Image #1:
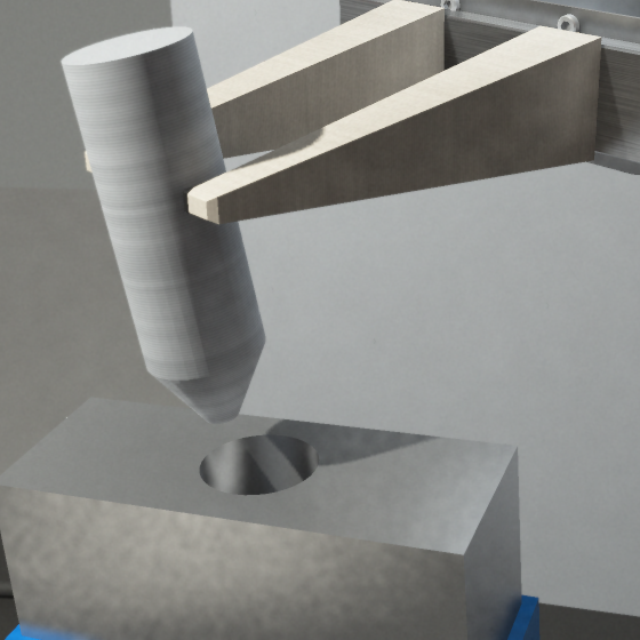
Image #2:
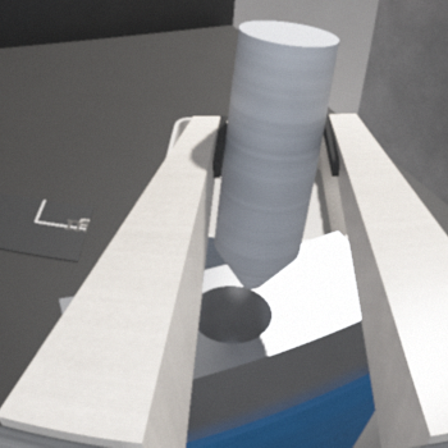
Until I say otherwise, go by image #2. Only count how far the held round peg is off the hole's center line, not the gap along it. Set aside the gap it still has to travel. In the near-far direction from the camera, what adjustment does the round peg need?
Move it nearer the camera.
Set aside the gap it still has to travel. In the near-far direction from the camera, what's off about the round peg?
It's too far from the camera.
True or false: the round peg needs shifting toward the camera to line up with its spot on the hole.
True
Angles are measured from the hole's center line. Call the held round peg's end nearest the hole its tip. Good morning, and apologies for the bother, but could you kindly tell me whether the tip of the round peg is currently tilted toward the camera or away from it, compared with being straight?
Toward
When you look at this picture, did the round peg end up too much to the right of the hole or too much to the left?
right
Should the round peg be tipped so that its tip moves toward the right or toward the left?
Its tip should move toward the right.
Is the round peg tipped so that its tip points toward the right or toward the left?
Its tip points toward the left.
